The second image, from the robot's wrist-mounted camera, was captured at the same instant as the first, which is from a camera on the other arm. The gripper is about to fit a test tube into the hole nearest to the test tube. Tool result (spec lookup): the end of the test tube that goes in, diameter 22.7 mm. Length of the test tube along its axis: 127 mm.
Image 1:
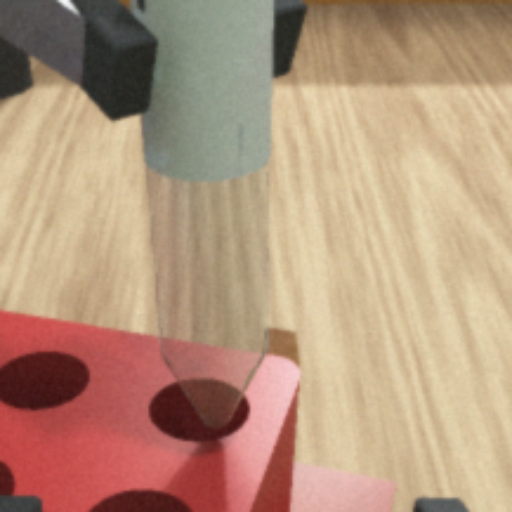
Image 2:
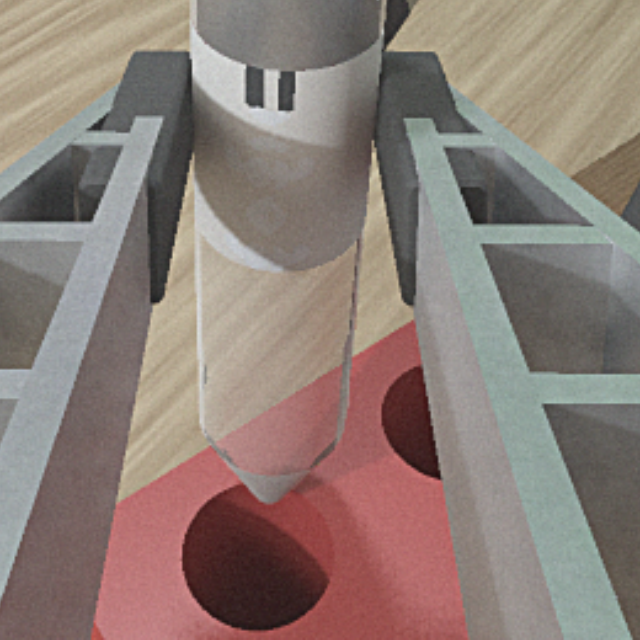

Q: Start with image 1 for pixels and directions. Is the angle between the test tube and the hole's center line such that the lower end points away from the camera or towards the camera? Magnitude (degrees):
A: 1° away

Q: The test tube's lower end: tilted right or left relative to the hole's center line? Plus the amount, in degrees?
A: 1° right

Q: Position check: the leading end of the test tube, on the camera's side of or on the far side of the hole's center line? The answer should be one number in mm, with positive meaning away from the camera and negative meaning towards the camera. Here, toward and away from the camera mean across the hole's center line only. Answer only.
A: -8

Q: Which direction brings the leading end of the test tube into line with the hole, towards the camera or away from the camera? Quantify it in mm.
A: 8 mm away

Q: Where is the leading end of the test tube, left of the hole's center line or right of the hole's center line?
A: right

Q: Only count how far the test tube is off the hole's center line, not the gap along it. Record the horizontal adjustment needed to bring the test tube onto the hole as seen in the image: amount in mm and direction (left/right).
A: 4 mm left
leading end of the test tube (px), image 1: (216, 420)
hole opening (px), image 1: (199, 408)
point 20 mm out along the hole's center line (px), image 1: (197, 338)
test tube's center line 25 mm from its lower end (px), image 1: (213, 328)
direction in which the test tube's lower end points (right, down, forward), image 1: [0.03, 0.74, 0.67]
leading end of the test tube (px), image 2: (269, 487)
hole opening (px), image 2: (258, 552)
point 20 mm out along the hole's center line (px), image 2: (256, 476)
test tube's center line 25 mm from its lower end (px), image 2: (273, 389)
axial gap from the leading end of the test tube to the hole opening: 3 mm
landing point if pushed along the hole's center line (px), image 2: (269, 498)
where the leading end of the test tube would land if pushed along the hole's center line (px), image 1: (216, 431)

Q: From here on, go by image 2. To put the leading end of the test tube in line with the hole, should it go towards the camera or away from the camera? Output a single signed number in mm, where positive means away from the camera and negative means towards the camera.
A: -9

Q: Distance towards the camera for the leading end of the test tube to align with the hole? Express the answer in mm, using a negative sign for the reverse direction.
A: 9
